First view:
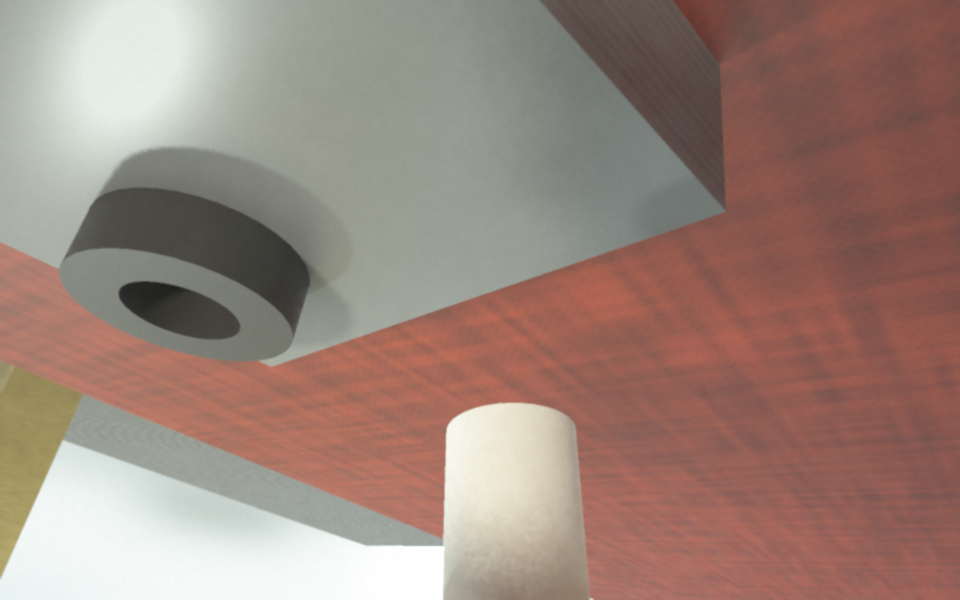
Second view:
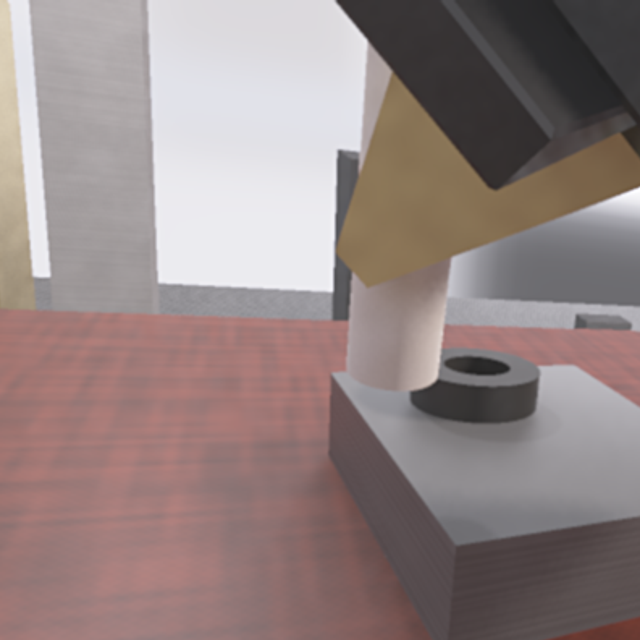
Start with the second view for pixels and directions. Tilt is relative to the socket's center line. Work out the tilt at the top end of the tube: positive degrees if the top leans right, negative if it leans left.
+2°

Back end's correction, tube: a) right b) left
b

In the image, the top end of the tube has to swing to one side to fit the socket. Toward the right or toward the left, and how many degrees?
Toward the left, 2°

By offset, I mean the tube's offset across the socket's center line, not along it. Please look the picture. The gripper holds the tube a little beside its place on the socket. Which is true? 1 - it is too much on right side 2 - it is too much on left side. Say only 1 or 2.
2

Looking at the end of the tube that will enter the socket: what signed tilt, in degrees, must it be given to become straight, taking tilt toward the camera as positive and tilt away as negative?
9°

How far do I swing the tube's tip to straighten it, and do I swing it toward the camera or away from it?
9°, toward the camera

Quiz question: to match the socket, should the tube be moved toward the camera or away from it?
Away from it

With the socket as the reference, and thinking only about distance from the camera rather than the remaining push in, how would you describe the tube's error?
Closer to the camera than the target

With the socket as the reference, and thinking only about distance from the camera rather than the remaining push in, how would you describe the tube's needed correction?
Further from the camera
